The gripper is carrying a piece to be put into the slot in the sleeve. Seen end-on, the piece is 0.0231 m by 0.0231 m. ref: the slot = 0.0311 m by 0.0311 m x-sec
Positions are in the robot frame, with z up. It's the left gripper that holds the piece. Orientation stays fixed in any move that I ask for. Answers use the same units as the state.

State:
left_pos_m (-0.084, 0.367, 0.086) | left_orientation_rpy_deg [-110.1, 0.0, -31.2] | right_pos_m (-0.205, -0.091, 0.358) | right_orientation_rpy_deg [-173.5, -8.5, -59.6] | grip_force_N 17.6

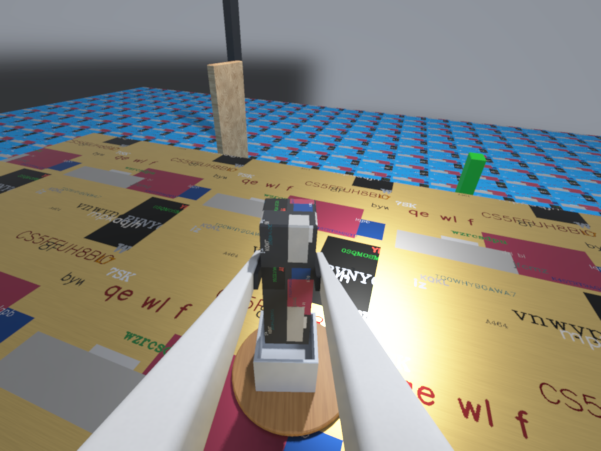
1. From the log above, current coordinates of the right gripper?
(-0.205, -0.091, 0.358)

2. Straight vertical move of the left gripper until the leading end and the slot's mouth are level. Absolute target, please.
(-0.084, 0.367, 0.077)
